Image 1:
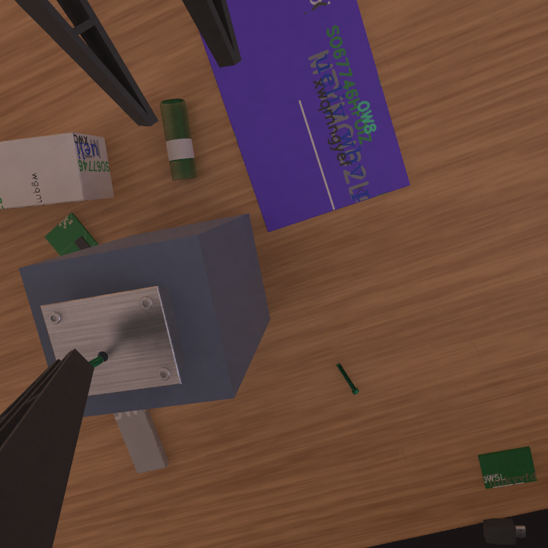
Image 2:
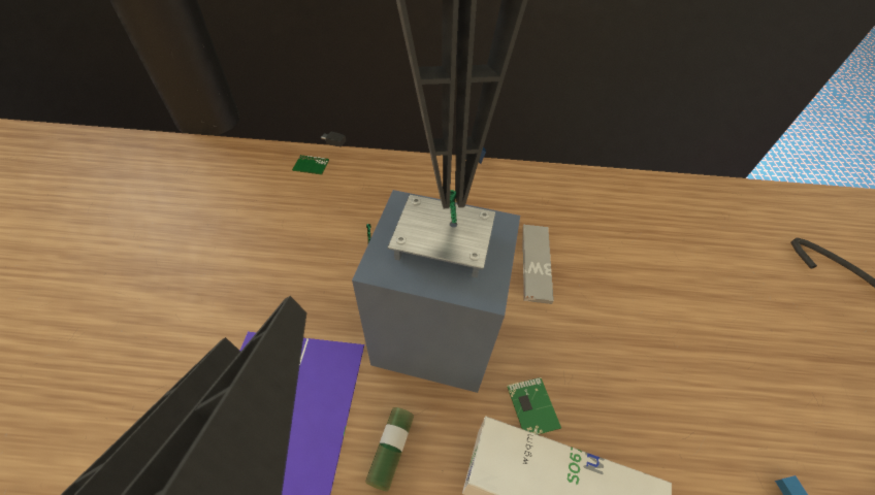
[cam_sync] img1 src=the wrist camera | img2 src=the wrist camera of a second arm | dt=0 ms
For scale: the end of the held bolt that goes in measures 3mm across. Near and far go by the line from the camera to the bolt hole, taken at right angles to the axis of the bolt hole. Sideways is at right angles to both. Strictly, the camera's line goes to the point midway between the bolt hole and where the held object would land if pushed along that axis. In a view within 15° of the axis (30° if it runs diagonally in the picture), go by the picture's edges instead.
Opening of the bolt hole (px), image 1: (102, 356)
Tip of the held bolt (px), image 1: (100, 359)
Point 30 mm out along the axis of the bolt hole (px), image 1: (58, 390)
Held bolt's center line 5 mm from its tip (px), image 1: (94, 363)
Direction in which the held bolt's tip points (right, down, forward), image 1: [0.05, -0.06, 1.00]
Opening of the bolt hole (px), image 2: (453, 224)
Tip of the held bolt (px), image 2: (454, 220)
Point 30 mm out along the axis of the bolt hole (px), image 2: (457, 182)
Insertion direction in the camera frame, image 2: [-0.04, 0.62, 0.78]
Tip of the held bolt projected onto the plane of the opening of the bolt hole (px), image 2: (453, 223)
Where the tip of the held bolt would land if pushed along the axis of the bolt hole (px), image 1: (102, 357)
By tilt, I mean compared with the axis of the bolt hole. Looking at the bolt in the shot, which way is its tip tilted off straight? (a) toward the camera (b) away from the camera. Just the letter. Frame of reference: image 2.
b
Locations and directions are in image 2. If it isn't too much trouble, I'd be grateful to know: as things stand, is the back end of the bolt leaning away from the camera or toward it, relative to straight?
Toward
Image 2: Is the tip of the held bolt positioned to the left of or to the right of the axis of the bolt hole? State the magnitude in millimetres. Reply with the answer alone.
Right, 0.2 mm
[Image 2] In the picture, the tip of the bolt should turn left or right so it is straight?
left
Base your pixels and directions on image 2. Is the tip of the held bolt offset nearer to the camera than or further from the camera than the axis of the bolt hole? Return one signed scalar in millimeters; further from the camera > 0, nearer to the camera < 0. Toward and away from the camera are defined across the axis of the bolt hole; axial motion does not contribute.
+0.4
